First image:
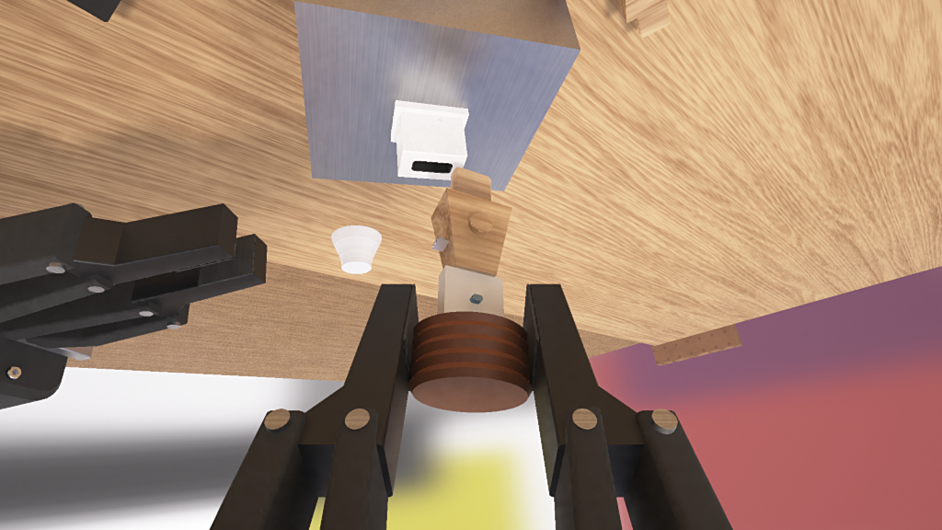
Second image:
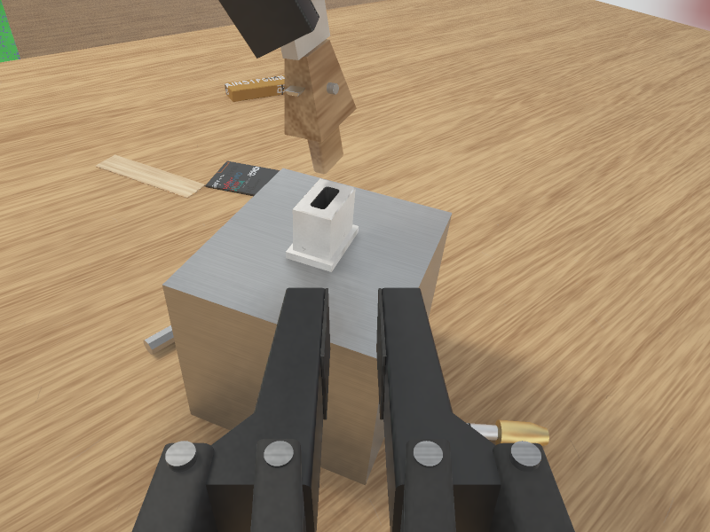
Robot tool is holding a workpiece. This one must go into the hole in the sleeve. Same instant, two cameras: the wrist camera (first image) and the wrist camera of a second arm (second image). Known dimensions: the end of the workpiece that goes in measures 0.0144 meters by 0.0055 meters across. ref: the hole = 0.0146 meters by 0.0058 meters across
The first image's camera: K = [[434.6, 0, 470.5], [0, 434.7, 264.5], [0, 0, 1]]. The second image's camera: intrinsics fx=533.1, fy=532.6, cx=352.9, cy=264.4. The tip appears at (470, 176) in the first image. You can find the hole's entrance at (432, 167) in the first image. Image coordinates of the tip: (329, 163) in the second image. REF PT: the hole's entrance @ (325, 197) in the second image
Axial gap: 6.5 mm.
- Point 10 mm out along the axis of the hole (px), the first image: (433, 189)
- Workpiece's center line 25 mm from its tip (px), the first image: (470, 228)
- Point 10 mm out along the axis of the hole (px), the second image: (326, 173)
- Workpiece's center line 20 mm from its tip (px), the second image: (320, 115)
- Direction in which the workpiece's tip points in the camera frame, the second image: [0.13, 0.71, 0.70]
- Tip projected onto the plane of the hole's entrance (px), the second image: (328, 178)
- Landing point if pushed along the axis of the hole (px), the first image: (469, 162)

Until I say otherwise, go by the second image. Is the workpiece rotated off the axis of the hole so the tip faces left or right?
Right

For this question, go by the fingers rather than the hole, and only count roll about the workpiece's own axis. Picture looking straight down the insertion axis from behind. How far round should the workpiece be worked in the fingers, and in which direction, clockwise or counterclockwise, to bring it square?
23° counterclockwise

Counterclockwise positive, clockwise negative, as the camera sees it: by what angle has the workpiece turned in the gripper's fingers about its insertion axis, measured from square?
-23°

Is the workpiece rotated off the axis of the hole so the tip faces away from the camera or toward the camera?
Away

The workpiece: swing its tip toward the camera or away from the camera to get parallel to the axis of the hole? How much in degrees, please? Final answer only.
5° toward

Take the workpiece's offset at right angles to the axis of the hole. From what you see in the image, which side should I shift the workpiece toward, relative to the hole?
The left

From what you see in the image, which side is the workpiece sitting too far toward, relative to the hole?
The right

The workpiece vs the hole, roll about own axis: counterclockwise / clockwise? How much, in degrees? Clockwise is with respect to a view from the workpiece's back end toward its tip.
9° clockwise

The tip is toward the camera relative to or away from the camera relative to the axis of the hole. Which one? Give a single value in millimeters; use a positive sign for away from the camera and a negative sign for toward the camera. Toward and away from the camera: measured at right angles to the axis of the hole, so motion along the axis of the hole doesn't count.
13.9

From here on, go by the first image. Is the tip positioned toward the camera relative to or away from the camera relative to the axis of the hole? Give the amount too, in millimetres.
0.6 mm toward
